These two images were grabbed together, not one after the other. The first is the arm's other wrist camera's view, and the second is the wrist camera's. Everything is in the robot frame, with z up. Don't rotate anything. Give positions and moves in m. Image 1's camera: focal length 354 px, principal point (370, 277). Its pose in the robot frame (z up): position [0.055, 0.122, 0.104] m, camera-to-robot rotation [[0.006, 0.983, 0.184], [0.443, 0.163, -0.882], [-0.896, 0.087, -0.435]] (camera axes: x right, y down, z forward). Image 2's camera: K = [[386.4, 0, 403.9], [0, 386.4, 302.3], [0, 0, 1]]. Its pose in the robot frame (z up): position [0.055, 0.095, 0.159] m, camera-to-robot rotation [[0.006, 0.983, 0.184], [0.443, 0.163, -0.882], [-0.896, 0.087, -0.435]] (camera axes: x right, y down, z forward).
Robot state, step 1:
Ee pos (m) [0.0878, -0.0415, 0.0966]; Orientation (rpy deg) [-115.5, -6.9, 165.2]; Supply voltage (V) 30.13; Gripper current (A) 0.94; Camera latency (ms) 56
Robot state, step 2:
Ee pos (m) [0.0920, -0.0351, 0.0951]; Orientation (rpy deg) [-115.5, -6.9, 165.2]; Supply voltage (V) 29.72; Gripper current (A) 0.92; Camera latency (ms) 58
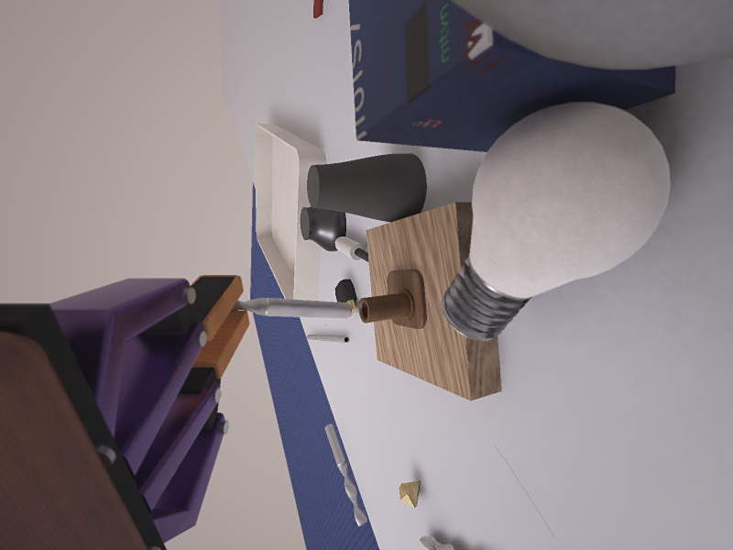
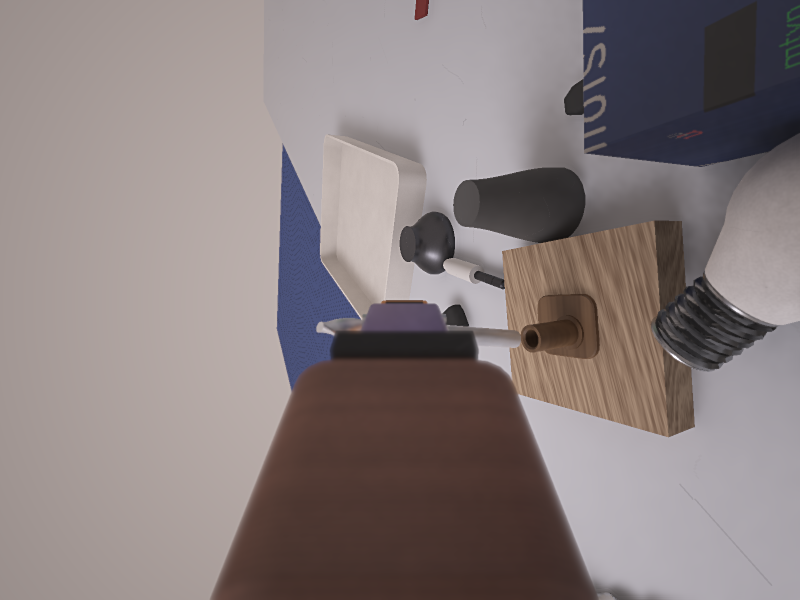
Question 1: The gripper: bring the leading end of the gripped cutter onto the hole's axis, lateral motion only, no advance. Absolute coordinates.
[0.0925, -0.0337, 0.0951]
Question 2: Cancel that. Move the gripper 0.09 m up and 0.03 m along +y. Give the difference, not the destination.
[0.0000, 0.0300, 0.0900]
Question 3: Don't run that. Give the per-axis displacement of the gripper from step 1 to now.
[0.0042, 0.0064, -0.0015]
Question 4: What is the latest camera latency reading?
58 ms
